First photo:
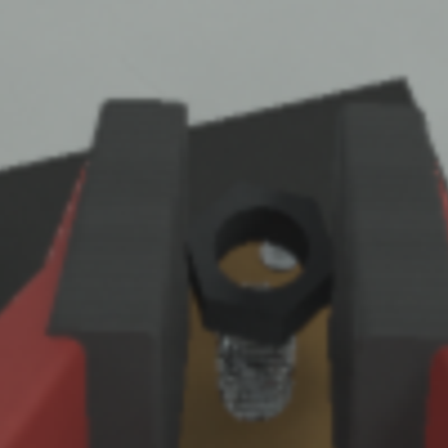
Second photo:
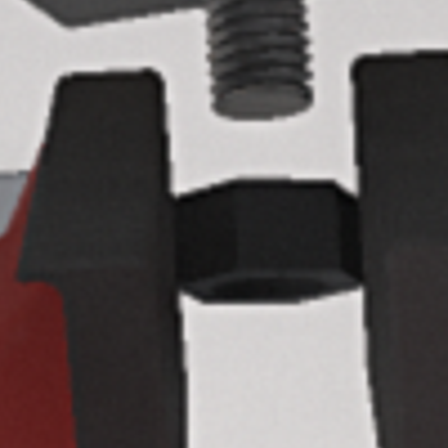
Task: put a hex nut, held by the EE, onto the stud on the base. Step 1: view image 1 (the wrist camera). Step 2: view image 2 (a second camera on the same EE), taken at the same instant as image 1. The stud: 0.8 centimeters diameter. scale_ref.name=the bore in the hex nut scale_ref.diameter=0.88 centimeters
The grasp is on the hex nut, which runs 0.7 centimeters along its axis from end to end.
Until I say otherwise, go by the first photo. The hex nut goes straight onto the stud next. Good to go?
Yes. It's lined up and straight, so guide it straight on.
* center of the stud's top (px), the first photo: (256, 316)
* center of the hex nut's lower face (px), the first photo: (259, 283)
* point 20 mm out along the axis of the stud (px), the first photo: (258, 212)
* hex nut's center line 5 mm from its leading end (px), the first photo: (260, 257)
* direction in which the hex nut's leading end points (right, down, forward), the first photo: [-0.04, 0.52, 0.85]
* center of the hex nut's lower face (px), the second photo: (265, 196)
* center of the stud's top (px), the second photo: (262, 108)
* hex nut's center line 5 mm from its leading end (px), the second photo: (268, 263)
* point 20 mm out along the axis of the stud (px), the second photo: (280, 375)
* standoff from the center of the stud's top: 7 mm
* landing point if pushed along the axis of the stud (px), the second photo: (260, 108)
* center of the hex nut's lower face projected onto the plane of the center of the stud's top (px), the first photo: (258, 316)
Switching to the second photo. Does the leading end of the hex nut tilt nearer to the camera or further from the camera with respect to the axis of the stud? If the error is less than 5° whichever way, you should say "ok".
ok
